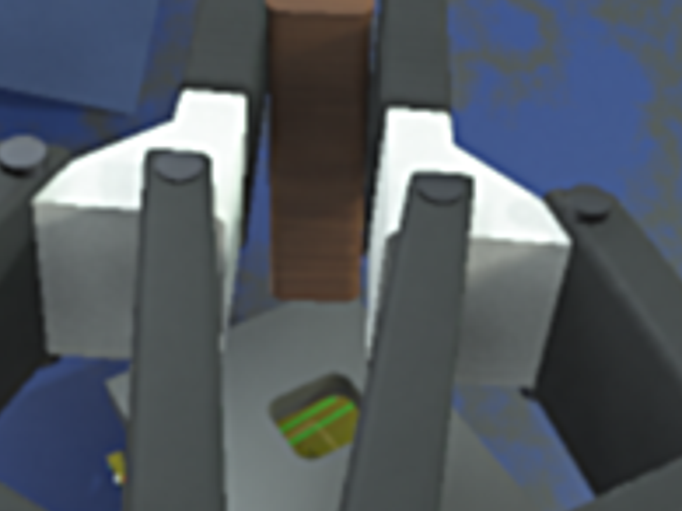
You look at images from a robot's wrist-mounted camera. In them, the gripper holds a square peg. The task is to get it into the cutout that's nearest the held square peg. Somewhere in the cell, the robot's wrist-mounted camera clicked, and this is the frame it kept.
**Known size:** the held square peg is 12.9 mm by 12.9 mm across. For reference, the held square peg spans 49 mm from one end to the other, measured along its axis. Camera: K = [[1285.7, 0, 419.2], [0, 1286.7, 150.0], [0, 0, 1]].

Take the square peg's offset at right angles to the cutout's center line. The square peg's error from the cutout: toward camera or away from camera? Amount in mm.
Away from camera, 2 mm.
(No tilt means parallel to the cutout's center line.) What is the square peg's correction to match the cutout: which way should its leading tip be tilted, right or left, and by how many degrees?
Right, 4 degrees
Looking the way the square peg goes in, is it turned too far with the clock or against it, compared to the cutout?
With it
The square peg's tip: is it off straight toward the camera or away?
Away, by 2°.
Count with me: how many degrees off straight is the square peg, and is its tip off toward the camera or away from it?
2 degrees, away from the camera.
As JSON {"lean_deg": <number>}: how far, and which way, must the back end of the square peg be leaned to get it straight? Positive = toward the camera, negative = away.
{"lean_deg": -2}
